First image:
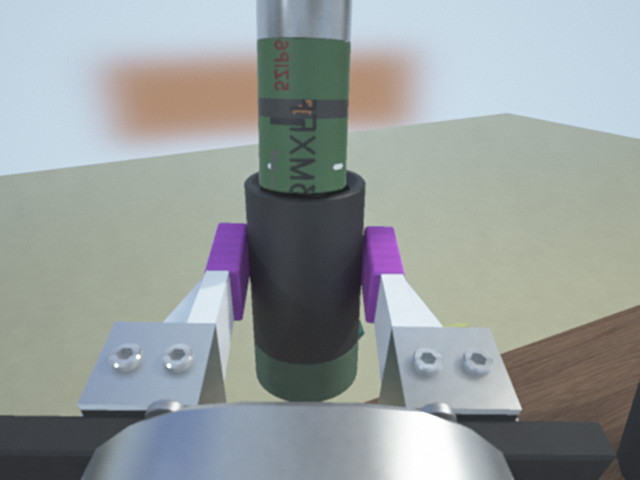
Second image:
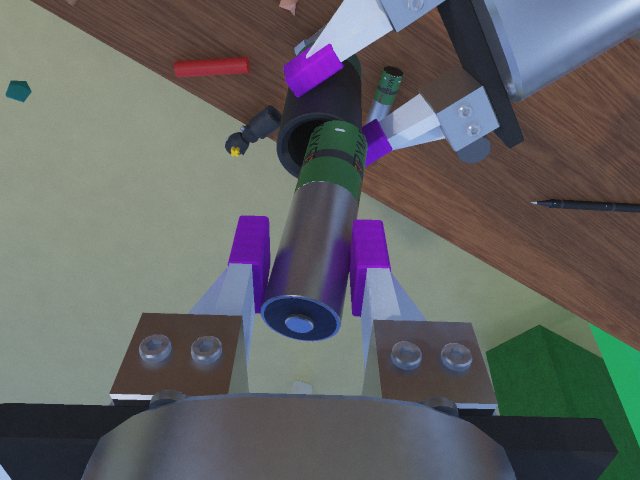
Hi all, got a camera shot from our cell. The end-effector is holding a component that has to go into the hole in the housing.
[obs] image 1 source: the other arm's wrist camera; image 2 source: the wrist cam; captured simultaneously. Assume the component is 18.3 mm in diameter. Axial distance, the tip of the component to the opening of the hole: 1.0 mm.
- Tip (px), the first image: (302, 185)
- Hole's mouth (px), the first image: (305, 180)
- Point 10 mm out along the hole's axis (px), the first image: (304, 135)
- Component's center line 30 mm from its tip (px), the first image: (304, 31)
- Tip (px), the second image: (338, 144)
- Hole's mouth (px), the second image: (318, 151)
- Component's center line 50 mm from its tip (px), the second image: (311, 268)
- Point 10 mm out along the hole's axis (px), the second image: (316, 170)
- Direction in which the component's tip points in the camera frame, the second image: [0.16, -0.73, 0.66]
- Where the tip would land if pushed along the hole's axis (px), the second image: (338, 142)
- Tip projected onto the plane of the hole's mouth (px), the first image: (302, 189)

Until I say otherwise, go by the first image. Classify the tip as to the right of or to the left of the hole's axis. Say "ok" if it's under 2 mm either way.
ok

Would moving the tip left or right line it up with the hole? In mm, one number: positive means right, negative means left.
1

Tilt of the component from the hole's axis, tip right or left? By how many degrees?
Left, 1 degree

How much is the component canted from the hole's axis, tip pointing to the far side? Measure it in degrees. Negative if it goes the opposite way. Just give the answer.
-6

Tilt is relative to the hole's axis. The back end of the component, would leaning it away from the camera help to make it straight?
No

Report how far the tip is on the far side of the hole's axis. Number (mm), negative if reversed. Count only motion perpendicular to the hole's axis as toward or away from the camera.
-7

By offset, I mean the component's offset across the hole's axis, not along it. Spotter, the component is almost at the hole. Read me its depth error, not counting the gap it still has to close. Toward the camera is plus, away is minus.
+7 mm

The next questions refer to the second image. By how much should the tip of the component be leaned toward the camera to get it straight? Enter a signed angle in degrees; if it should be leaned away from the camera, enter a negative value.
-3°

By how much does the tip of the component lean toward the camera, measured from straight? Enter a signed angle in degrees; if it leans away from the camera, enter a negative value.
3°
